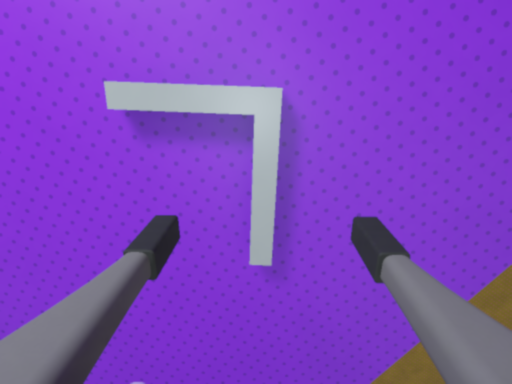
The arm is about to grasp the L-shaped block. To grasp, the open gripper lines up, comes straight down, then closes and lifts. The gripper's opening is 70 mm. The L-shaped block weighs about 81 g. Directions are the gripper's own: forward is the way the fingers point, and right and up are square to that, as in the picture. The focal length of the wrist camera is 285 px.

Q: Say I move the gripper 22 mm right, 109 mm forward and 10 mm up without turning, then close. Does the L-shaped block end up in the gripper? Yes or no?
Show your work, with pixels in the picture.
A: Open fingertips: (247, 150) and (340, 150)
Their height above the table: 11 mm
Way in: clear.
The fingers overlap it by 10 mm from their tips.
Width at the pads: 17 mm
Once gripped, the pads press on it head-on.
Weight: about 81 g
Center of mass: (231, 148), 25 mm horizontally from the middle of where it's gripped
The pads can hold that.
Answer: Yes

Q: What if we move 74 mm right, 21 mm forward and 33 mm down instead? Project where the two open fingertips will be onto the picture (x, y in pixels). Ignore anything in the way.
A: (341, 267) and (480, 269)

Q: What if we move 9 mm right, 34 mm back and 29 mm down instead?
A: (186, 353) and (399, 358)

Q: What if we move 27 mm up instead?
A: (172, 162) and (359, 162)
